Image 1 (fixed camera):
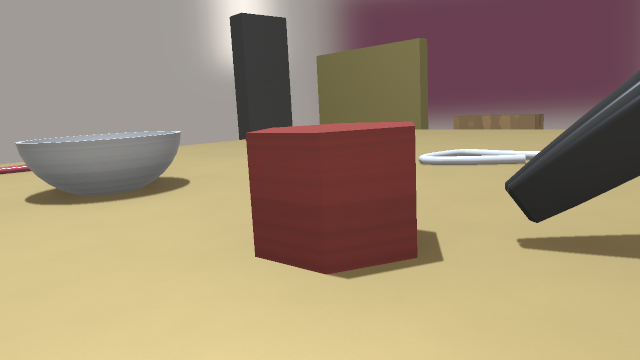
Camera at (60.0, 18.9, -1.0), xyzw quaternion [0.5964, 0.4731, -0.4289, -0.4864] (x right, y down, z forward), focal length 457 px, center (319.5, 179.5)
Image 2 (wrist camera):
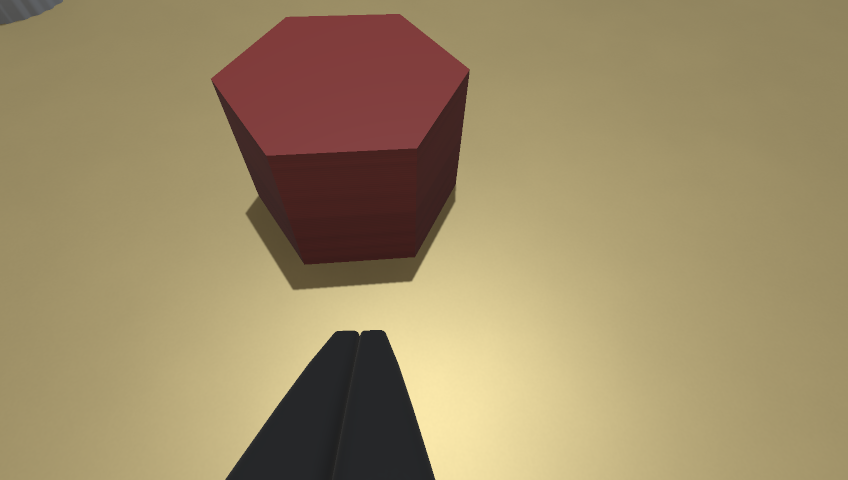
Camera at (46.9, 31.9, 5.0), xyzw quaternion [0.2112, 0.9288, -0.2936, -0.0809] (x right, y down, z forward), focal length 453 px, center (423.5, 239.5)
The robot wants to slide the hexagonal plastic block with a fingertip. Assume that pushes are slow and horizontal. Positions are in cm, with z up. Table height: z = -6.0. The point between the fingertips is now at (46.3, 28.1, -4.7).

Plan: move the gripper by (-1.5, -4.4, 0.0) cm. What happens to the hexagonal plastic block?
It slides along with almost no turn.
